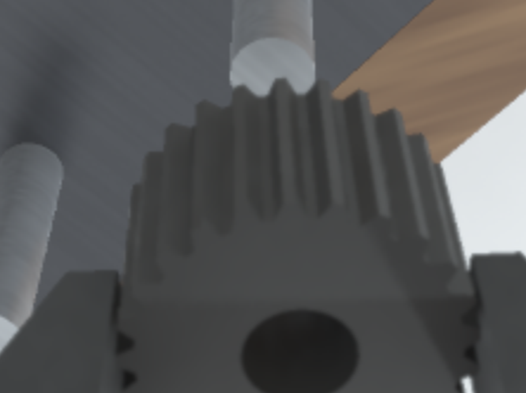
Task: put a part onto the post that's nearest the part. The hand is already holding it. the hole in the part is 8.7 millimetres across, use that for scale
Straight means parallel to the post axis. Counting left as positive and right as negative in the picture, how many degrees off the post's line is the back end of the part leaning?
-2°
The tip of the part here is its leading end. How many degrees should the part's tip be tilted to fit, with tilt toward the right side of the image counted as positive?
2°
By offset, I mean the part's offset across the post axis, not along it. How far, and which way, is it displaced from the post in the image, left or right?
1 mm right
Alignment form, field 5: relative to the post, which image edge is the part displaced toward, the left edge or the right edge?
Right edge
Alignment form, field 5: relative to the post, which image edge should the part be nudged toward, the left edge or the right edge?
Left edge
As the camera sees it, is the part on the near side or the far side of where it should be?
the far side
